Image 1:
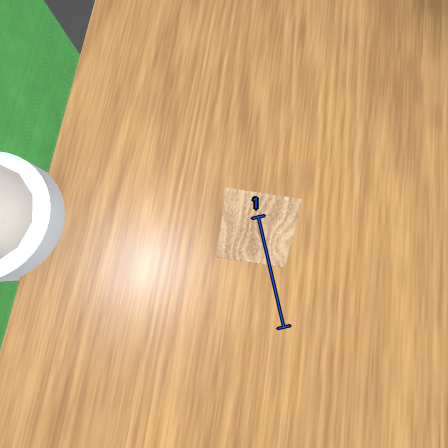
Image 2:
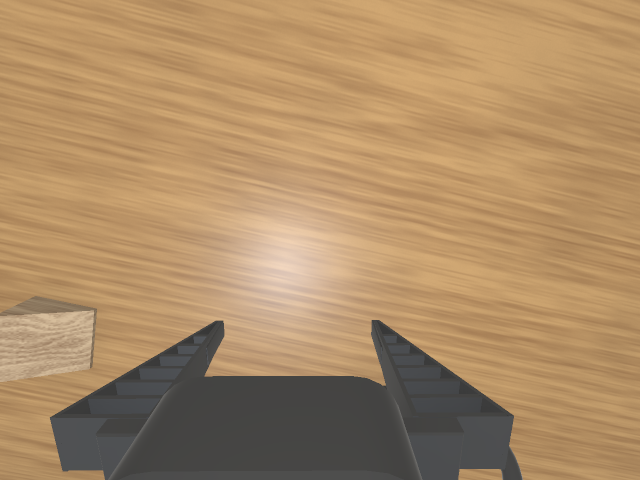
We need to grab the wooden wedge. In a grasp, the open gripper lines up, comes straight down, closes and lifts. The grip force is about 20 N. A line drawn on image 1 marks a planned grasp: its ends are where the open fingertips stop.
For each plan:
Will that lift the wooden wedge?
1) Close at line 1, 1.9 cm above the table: No.
